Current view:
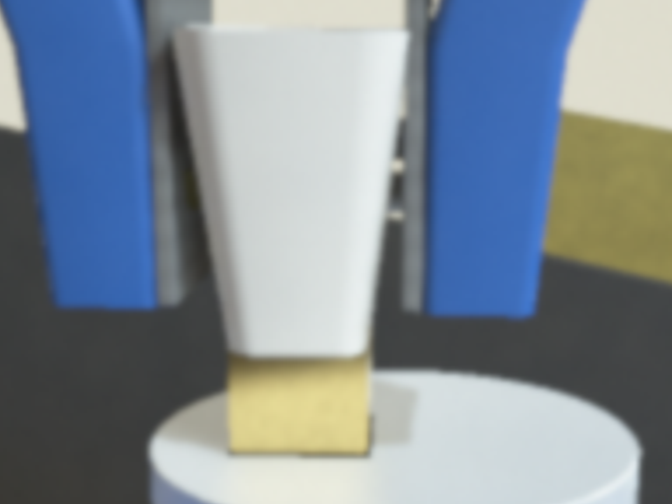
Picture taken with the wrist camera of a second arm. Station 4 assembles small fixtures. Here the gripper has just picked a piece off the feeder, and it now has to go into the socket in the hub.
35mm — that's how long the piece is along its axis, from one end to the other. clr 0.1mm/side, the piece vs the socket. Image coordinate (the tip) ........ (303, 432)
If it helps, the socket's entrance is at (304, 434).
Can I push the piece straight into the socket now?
Yes. It's lined up and straight, so push it straight in.
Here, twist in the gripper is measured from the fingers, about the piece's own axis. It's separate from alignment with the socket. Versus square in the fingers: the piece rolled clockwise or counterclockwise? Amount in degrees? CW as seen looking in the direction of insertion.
4° counterclockwise
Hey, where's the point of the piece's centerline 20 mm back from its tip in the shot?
(301, 207)
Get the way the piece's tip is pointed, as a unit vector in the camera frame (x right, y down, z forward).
[-0.01, 0.97, 0.25]
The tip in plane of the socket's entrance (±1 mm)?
Yes
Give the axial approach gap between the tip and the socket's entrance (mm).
0.2
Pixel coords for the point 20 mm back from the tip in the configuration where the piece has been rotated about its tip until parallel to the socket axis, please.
(301, 207)
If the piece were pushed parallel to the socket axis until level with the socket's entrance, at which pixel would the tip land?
(303, 435)
